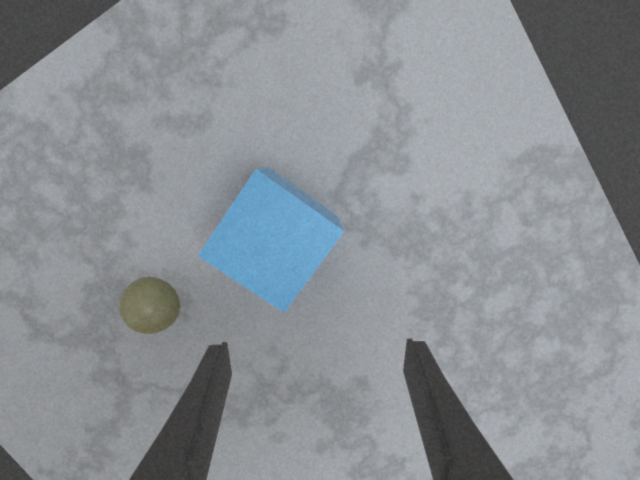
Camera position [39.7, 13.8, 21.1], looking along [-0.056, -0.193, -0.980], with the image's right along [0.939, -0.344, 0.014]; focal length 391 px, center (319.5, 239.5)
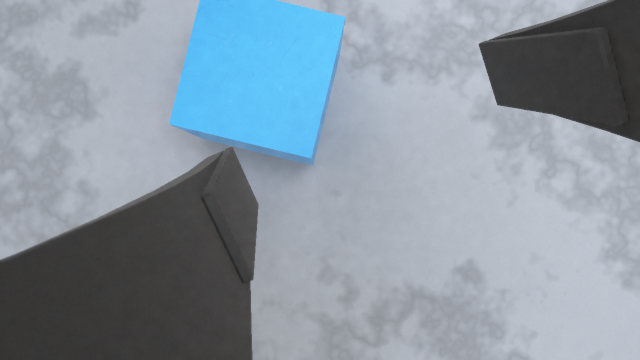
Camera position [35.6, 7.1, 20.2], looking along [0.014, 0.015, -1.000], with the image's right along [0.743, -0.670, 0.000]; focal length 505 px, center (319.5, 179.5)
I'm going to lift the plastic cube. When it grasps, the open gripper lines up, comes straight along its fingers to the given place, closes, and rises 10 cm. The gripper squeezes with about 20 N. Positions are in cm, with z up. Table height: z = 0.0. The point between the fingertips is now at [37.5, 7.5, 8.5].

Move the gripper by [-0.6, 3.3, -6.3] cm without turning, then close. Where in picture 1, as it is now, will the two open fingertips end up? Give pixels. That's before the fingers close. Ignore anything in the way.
[220, 239] and [344, 237]

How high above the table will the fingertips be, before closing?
2.2 cm

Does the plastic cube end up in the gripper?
No
